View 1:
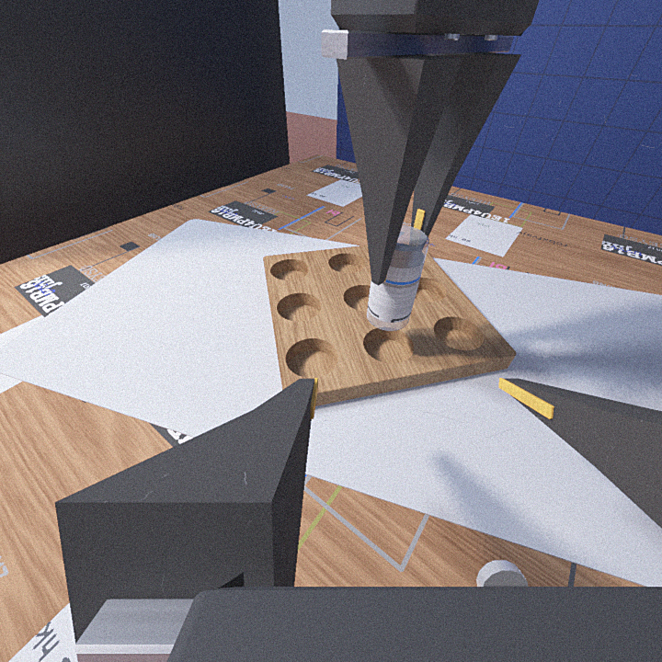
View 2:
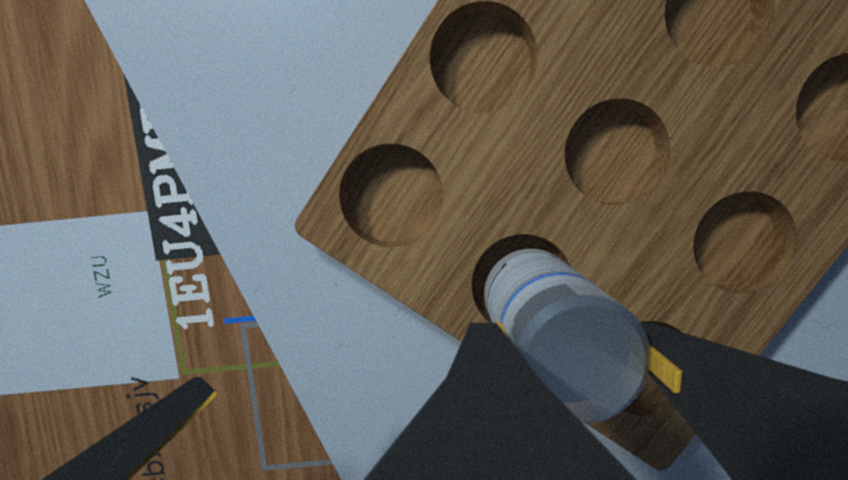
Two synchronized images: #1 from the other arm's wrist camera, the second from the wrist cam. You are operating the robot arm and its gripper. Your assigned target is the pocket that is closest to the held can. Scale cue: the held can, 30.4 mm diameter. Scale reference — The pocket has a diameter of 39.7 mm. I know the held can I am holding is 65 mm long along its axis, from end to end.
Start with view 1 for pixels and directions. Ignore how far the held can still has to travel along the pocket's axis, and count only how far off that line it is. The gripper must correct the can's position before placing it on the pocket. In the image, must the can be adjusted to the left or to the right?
To the right
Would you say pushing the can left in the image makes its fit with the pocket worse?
Yes
